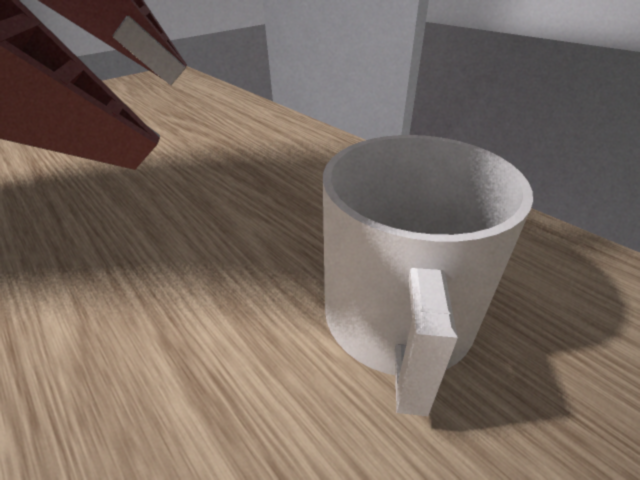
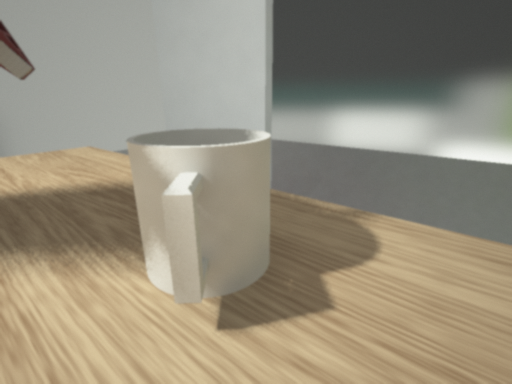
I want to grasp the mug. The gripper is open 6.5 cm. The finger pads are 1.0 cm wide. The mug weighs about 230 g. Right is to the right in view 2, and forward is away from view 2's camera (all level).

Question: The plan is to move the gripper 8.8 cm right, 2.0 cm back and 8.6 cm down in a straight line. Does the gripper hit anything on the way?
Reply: Yes.
